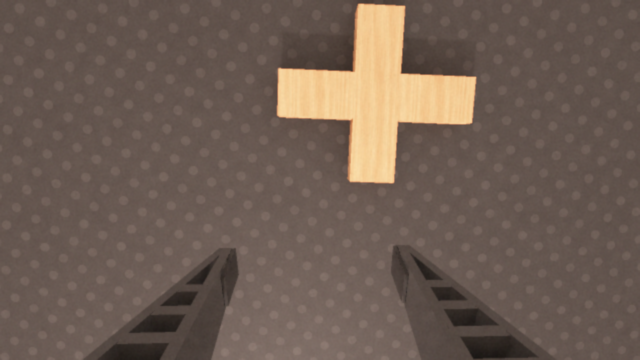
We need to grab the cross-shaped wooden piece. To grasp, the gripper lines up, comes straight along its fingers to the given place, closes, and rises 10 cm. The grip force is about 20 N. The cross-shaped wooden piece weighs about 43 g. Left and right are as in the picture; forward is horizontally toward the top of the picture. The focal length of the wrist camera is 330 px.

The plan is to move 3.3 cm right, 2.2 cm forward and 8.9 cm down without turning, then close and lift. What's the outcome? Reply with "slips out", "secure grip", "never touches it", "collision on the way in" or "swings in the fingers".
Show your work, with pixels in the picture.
Open fingertips: (319, 178) and (411, 176)
Their height above the table: 0.4 cm
Way in: clear.
The fingers overlap it by 1.0 cm from their tips.
Width at the pads: 2.7 cm
Once gripped, the pads press on it head-on.
Weight: about 43 g
Center of mass: (374, 97)
The pads can hold that.
Answer: secure grip

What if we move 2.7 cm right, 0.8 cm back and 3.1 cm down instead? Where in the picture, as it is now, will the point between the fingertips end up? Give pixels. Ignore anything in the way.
(370, 252)

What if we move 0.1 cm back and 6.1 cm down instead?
(314, 223)

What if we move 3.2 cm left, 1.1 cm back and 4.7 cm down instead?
(254, 248)

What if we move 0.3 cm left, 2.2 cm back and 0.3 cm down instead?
(308, 310)
